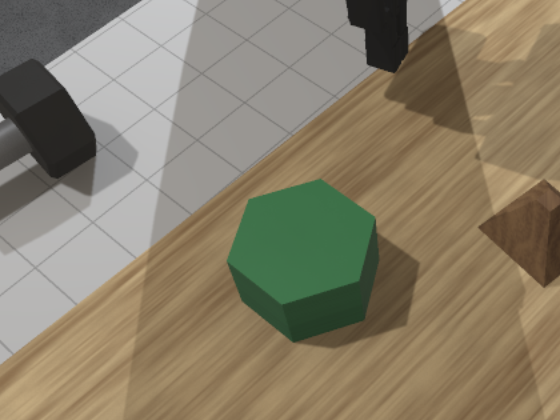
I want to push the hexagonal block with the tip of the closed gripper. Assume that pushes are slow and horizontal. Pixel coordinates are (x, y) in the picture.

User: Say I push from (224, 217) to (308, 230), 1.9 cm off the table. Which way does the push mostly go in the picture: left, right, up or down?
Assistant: right

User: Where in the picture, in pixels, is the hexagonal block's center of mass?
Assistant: (307, 260)

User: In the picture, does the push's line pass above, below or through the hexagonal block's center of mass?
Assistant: Above it

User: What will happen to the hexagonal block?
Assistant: It slides, and turns clockwise by about 25° (seen from above).
